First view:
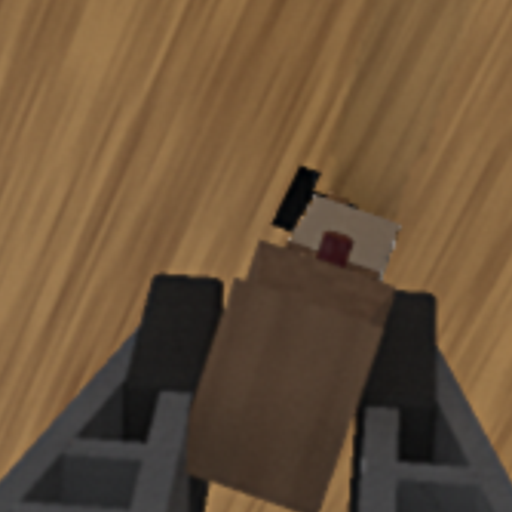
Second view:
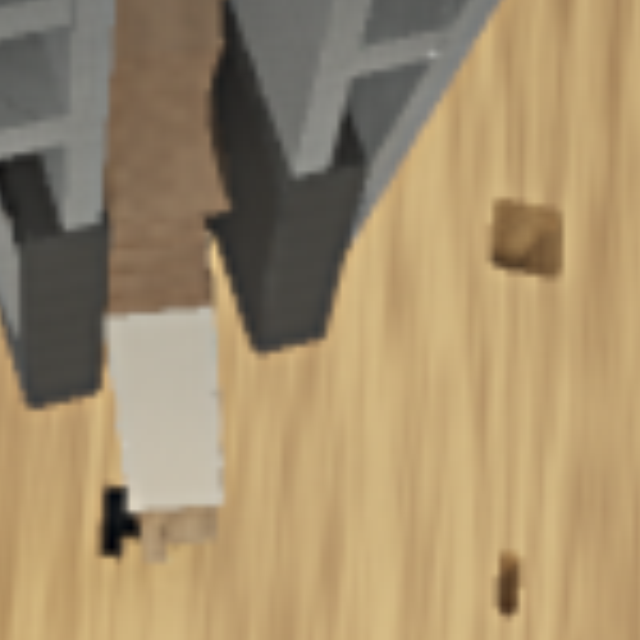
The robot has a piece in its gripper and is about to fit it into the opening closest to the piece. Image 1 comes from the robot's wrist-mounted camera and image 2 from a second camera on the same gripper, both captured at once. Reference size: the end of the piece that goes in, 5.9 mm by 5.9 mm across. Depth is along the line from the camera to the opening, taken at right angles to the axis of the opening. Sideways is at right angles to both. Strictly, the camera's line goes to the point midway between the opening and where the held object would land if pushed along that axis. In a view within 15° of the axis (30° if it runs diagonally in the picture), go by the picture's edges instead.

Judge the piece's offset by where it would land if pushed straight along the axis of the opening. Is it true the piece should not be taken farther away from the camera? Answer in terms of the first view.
Yes
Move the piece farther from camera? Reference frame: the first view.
No
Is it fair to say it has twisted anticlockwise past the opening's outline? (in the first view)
Yes
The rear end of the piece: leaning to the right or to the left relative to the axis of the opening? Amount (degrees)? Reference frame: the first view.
7.3° left
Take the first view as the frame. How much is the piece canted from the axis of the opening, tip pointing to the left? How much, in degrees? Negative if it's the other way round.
-7.3
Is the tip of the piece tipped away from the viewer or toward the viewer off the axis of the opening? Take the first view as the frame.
Away
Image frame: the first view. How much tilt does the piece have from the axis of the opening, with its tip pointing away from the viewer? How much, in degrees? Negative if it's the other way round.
20.6
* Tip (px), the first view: [351, 236]
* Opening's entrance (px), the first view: [318, 206]
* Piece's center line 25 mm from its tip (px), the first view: [319, 305]
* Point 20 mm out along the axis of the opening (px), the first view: [338, 339]
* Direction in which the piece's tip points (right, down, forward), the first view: [0.14, -0.23, 0.96]
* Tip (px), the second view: [180, 533]
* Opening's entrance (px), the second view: [138, 525]
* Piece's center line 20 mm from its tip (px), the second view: [164, 357]
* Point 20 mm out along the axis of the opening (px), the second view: [197, 416]
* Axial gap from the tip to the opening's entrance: 2 mm
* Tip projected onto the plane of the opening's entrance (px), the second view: [175, 540]
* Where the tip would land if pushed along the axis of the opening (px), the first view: [349, 226]
